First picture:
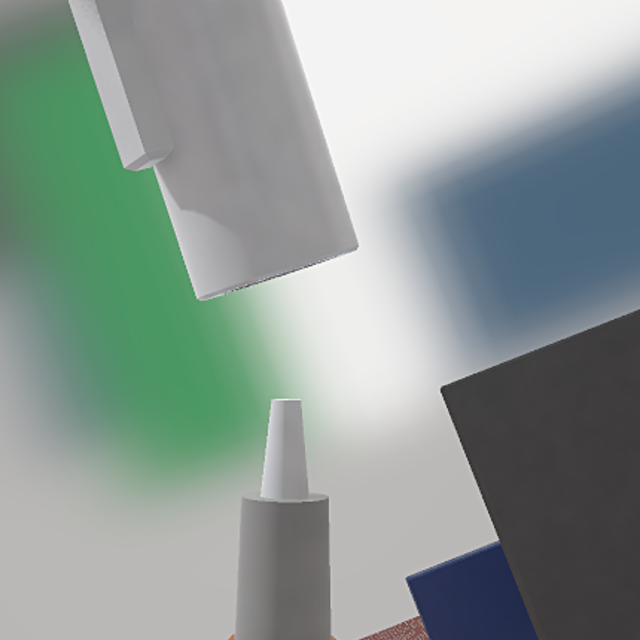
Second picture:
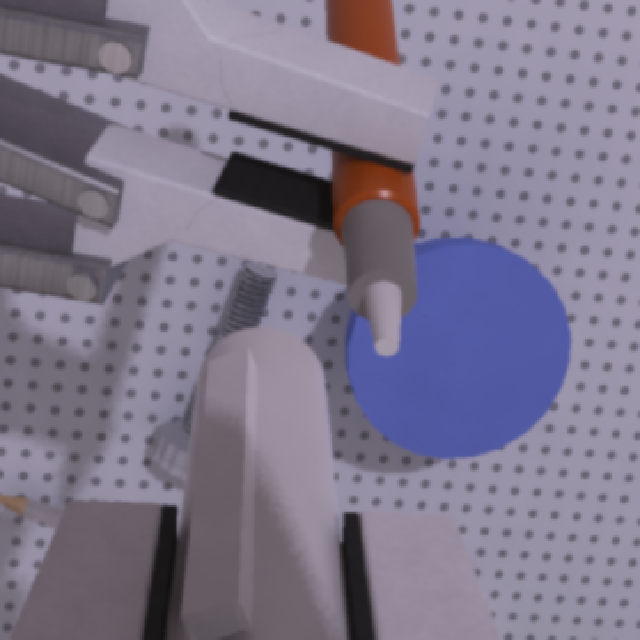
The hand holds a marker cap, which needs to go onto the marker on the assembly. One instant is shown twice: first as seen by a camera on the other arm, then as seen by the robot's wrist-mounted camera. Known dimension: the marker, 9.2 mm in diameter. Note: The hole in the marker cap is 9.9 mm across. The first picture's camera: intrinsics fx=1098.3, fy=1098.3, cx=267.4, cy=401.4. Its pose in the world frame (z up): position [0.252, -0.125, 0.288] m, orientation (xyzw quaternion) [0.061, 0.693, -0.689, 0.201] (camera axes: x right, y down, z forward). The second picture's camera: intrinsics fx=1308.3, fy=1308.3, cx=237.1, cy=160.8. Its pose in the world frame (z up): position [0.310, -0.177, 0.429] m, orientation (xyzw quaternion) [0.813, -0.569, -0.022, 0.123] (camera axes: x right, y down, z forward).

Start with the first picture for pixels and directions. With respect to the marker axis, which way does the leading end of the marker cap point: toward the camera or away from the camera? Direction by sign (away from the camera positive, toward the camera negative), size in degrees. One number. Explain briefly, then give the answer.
If it were straight, the marker cap would be seen about 94° from end-on
It's seen about 91° from end-on
Its rear end leans 94 - 91 = 3° toward the camera, so its leading end points away from the camera
Answer: 3

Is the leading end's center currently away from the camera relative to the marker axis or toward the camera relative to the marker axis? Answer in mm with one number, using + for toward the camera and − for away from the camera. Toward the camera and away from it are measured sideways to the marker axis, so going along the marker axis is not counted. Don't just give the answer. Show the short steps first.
The first picture: leading end at (278, 275), marker at (286, 399)
The second picture: leading end at (261, 385), marker at (386, 347)
Let g be the gap along the axis, d the offset away from the first picture's camera, and s the offset to the right in the first picture
s ≈ -0.8 mm
In the first picture it looks 9.9 mm out along the axis: 1.0 g + 0.04 d = 9.9
In the second picture it looks -13.6 mm across the axis (right is positive): 0.95 d - 0.31 s = -13.6
Solving: g = 10.5 mm, d = -14.6 mm
Answer: 14.6
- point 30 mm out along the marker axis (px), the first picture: (291, 75)
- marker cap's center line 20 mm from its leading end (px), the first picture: (200, 31)
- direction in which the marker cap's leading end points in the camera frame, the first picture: [0.31, 0.95, 0.09]
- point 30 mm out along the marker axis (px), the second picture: (404, 560)
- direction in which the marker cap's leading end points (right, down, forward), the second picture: [0.02, -0.26, 0.97]
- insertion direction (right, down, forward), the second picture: [0.04, -0.56, 0.83]
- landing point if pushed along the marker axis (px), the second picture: (263, 320)
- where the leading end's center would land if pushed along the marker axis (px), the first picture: (277, 407)

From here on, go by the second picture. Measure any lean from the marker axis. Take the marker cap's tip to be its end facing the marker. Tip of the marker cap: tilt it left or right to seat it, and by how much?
Right by 2°

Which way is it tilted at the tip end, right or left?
left
